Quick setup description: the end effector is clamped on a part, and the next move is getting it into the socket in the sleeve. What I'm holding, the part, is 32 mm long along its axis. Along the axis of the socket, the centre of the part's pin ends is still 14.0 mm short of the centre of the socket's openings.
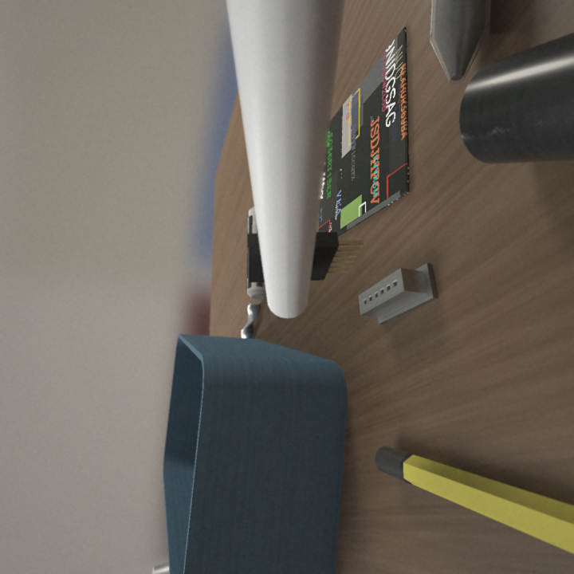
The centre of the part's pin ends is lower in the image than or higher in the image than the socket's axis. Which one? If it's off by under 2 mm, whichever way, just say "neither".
higher
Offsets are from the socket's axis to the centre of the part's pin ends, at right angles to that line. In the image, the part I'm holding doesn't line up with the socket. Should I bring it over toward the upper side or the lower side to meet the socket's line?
lower
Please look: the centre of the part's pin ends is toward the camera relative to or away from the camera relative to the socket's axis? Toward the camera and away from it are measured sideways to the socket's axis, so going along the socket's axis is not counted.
toward
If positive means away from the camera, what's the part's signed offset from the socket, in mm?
-5.9 mm
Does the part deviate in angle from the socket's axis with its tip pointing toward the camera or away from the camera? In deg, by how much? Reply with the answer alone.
toward, 12 degrees
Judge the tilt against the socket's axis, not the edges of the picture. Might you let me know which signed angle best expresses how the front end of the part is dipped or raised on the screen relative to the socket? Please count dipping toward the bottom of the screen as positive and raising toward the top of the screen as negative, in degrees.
-9°
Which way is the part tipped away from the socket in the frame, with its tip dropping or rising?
rising
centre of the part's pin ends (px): (355, 257)
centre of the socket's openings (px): (379, 293)
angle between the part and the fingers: 85 degrees
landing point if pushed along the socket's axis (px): (394, 263)
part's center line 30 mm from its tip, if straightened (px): (259, 242)
